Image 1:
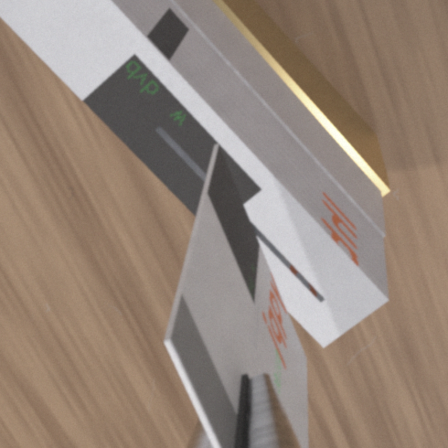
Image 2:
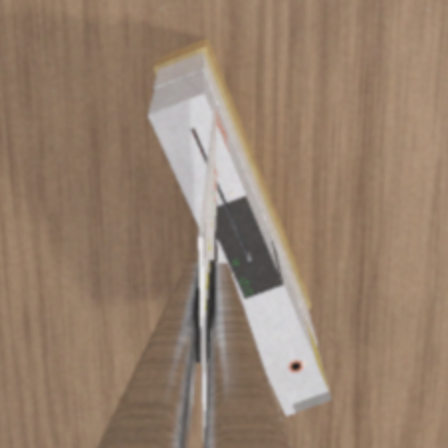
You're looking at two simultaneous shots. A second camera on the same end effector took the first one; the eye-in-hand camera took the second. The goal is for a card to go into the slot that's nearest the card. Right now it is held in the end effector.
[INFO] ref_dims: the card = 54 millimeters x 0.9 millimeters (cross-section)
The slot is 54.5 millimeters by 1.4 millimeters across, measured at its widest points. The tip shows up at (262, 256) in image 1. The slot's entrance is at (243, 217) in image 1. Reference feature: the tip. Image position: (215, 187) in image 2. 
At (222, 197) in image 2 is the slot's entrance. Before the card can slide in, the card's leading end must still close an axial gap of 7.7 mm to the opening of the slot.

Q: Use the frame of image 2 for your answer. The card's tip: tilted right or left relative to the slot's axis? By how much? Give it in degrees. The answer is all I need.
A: 3 deg right
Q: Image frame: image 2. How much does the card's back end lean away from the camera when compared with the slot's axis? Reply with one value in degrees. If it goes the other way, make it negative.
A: +1
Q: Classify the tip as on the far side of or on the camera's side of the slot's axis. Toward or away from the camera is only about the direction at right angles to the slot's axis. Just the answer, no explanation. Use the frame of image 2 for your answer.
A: camera's side
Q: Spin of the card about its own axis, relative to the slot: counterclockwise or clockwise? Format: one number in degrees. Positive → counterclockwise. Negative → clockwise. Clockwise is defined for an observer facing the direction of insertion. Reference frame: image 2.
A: -21
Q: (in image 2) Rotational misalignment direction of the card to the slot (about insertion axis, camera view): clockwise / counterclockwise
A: clockwise
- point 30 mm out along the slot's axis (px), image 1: (229, 278)
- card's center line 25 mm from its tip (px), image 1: (258, 307)
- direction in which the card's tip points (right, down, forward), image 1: [-0.03, -0.38, 0.92]
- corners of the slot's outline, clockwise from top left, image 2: (191, 131), (195, 130), (250, 258), (247, 259)
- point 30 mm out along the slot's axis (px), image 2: (225, 236)
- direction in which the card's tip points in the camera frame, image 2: [-0.03, -0.38, 0.92]
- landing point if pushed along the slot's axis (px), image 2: (214, 179)
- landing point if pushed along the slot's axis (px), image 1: (265, 241)
